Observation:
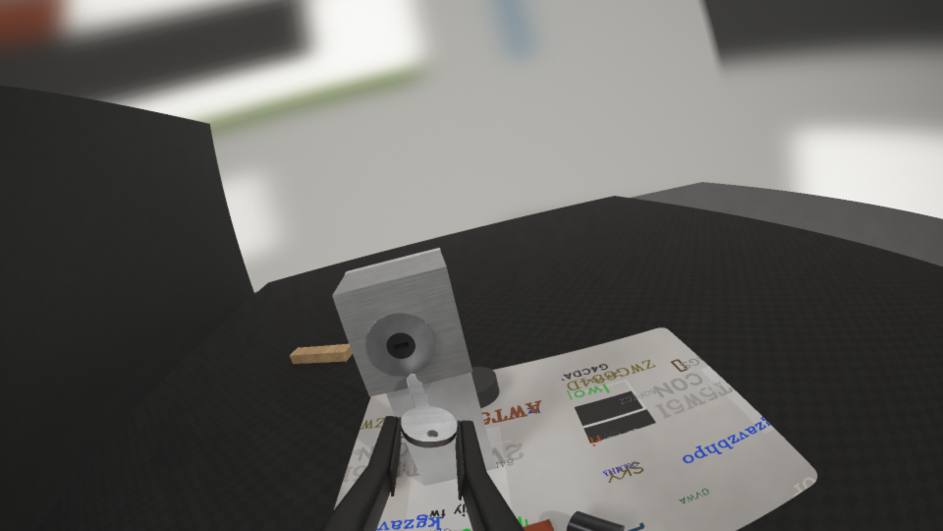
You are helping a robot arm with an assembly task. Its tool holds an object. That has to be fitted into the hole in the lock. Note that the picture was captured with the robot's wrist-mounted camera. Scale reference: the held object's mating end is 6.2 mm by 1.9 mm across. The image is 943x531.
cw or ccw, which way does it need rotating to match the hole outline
ccw
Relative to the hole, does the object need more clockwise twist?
No.
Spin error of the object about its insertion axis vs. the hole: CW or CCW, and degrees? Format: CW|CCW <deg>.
CW 18
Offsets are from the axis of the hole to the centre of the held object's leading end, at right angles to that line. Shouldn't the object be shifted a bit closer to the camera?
Yes
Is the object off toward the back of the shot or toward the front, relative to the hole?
Toward the back
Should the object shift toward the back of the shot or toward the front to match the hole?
Toward the front
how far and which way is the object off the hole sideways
4.9 mm right
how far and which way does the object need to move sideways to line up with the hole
4.9 mm left
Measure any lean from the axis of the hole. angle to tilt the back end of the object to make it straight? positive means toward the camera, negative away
+3°
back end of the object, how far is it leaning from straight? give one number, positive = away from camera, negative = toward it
+3°
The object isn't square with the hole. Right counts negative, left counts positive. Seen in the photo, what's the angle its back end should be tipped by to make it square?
8°
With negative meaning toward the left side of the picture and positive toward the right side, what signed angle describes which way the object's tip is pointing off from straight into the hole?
-8°
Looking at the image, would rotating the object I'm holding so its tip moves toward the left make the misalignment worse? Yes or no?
Yes
